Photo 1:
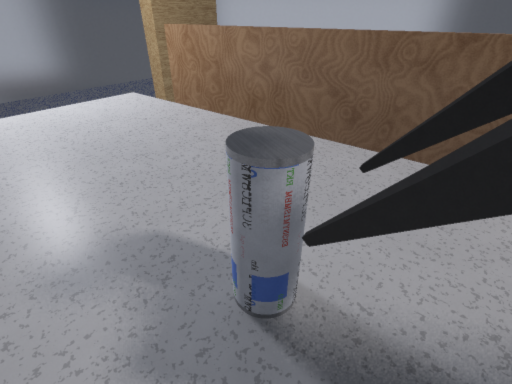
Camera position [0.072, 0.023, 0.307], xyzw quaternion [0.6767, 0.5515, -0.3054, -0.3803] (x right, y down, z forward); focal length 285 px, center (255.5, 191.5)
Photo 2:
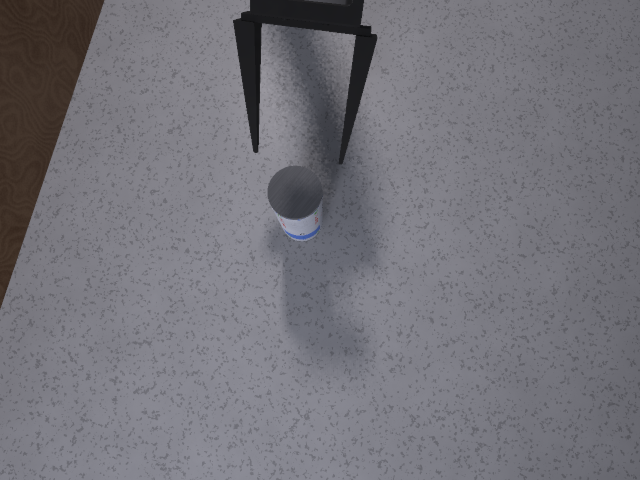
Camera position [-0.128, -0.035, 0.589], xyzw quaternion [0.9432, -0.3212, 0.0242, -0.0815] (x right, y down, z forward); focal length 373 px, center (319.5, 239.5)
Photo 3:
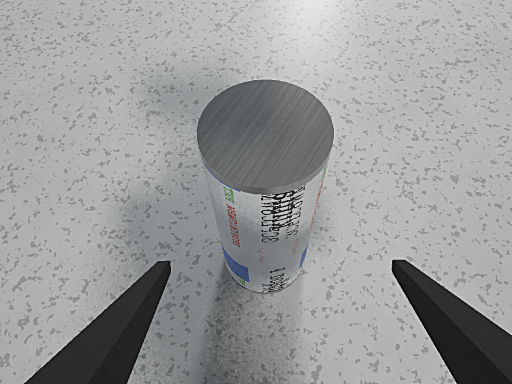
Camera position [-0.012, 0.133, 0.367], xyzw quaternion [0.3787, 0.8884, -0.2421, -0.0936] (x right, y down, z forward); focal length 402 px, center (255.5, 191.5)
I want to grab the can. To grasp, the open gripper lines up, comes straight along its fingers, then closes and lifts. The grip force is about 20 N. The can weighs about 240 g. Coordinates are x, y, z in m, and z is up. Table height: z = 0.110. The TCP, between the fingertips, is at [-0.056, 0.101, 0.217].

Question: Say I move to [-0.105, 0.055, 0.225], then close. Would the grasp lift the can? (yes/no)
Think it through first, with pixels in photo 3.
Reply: Open fingertips: [185, 117] and [374, 115]
Their height above the table: 0.115 m
Way in: clear.
The fingers overlap it by 0.029 m from their tips.
Width at the pads: 0.052 m
Once gripped, the pads press on it head-on.
Weight: about 240 g
Center of mass: [264, 209]
The pads can hold that.
Answer: yes

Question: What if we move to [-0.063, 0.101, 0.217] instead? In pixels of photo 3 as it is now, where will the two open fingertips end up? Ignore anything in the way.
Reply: [184, 253] and [402, 252]

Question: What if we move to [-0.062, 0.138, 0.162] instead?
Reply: [253, 347] and [433, 347]
